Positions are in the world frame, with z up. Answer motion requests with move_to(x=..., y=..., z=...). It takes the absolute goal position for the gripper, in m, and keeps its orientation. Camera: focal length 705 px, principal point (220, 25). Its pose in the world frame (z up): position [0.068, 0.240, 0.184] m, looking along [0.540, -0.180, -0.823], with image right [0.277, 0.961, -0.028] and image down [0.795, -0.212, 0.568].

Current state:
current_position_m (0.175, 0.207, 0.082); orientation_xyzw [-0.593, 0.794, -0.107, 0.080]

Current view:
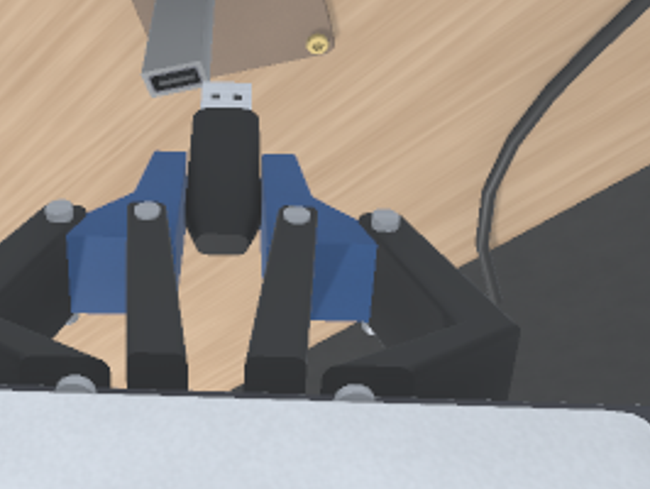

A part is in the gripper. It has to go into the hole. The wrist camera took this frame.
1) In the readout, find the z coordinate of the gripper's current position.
0.082
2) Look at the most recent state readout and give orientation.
[-0.593, 0.794, -0.107, 0.080]
